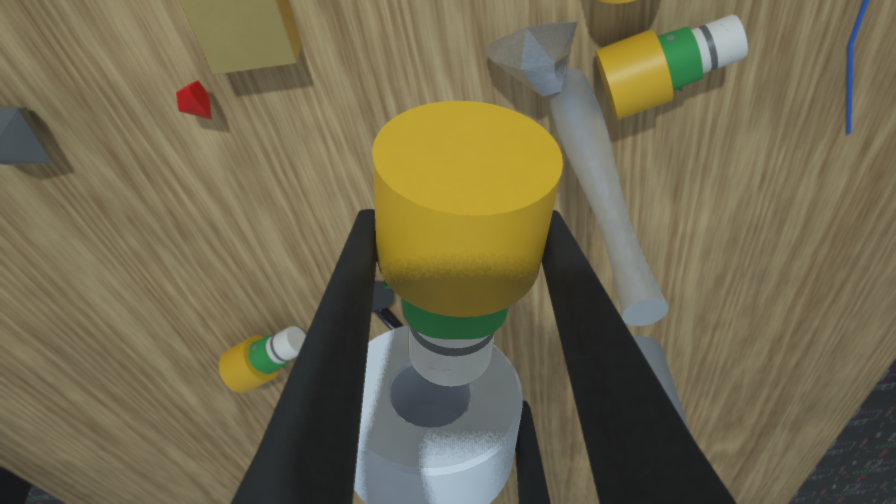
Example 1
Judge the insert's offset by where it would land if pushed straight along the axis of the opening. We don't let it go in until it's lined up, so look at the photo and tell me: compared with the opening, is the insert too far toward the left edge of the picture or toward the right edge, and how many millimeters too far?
Toward the right edge, 5 mm
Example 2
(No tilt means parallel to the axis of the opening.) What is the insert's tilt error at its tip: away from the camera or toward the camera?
The tip is off by 6° away from the camera.
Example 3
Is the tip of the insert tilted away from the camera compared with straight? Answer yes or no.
yes
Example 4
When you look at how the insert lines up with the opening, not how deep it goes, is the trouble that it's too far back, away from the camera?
No
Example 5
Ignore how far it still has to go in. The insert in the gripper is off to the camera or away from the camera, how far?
To the camera, 1 mm.
